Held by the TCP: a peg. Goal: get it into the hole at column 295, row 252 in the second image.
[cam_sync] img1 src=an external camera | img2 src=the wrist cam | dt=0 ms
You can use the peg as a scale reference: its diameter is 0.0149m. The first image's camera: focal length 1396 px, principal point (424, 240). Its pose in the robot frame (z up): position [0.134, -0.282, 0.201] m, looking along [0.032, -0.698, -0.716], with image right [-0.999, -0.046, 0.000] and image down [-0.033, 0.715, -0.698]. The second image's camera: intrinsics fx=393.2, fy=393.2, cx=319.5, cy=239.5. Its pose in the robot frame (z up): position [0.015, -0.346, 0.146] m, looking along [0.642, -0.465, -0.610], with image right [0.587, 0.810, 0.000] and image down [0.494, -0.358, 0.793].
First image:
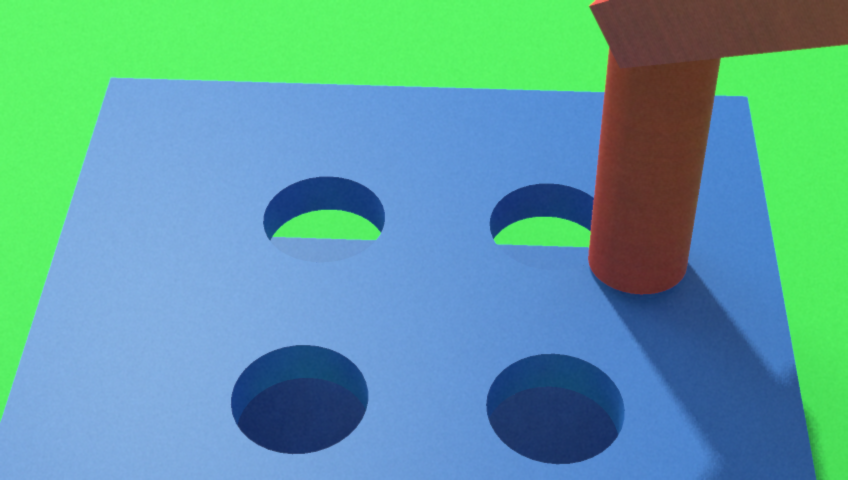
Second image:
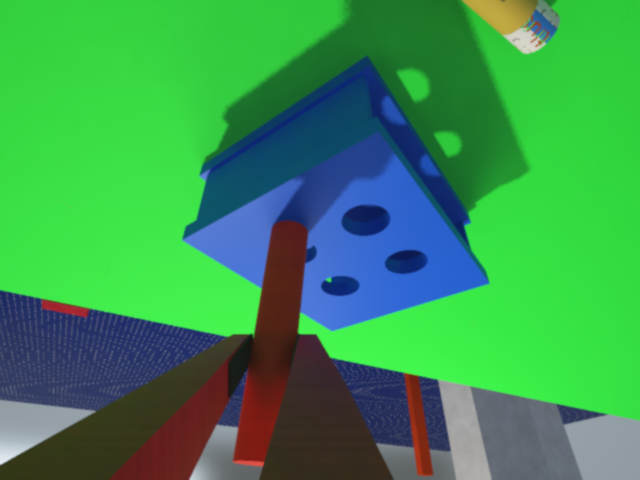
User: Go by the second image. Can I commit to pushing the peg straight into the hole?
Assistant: No. Tilt the peg's back end 3° to the right and 3° nearer to the camera, pivoting on its tip. Move the peg 3 mm to the right and 15 mm further from the camera. Then push it straight in.
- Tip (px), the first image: (637, 260)
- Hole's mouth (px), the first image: (550, 225)
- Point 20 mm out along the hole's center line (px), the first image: (559, 128)
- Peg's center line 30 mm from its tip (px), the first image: (658, 97)
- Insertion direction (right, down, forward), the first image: [0.00, 0.70, 0.72]
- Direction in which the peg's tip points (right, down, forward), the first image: [0.00, 0.76, 0.65]
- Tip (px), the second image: (289, 231)
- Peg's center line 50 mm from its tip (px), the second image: (273, 354)
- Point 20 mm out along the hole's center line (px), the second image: (293, 292)
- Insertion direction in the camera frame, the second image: [0.00, -0.79, 0.61]
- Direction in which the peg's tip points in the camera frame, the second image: [0.07, -0.82, 0.56]
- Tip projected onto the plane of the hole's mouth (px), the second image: (289, 230)
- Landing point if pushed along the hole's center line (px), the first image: (636, 264)
